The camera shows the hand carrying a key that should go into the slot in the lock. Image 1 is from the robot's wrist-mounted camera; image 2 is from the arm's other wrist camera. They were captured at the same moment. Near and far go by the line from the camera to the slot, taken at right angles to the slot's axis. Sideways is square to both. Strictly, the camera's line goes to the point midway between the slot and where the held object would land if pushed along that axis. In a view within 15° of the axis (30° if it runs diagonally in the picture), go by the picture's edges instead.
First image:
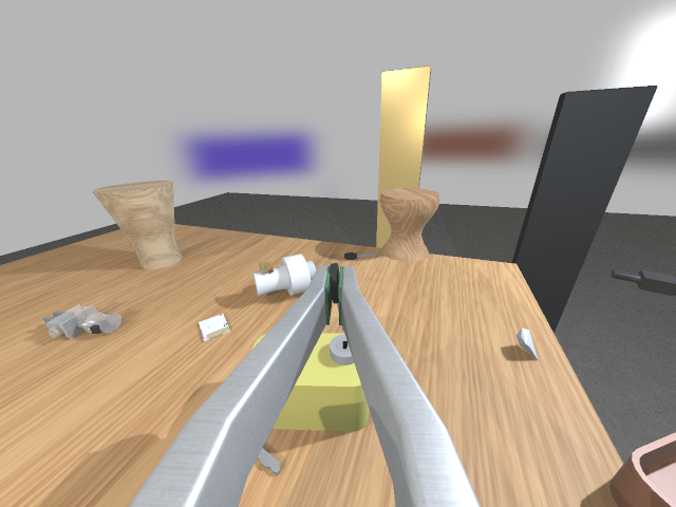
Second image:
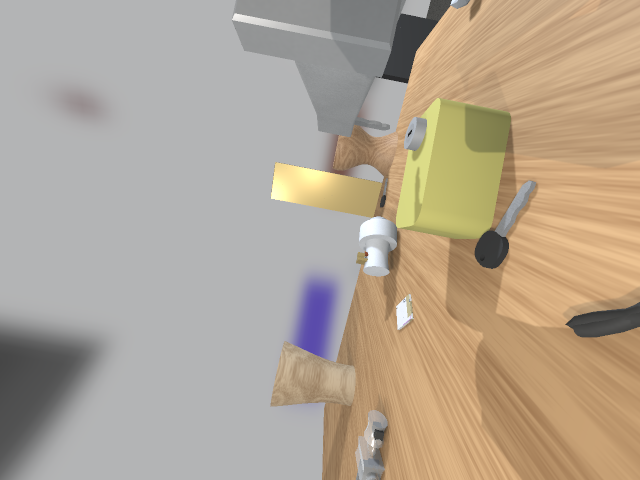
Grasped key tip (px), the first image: (344, 329)
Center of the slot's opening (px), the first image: (344, 344)
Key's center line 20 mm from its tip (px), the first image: (340, 307)
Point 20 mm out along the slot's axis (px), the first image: (344, 320)
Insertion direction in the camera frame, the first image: [0.03, 0.91, 0.42]
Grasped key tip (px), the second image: (389, 127)
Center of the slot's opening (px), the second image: (409, 133)
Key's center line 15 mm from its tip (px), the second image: (368, 123)
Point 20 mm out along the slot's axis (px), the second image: (381, 127)
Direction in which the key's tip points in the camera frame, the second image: [0.97, 0.09, 0.21]
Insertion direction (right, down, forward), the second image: [0.98, 0.19, 0.01]
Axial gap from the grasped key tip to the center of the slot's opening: 15 mm
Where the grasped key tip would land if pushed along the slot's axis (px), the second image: (411, 132)
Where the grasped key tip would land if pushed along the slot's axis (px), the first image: (344, 347)

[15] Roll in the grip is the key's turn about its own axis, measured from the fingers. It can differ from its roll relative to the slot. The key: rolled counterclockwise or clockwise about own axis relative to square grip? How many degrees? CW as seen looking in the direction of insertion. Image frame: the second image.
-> Unclear from this view: probably between 27.0° clockwise and 4.0° counterclockwise. A closer look or another angle would help.

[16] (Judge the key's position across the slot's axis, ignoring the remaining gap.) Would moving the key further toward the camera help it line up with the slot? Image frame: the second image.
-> No

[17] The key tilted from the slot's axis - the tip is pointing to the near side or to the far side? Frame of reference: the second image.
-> Far side

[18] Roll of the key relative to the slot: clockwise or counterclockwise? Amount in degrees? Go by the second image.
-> Hard to tell from this view: probably between 16.0° clockwise and 15.0° counterclockwise. I'd look again from closer, or from another side.

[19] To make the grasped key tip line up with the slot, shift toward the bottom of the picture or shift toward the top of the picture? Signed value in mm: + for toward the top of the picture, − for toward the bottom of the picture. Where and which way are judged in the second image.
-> -1

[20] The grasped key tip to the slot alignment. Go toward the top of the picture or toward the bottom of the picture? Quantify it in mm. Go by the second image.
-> 1 mm down
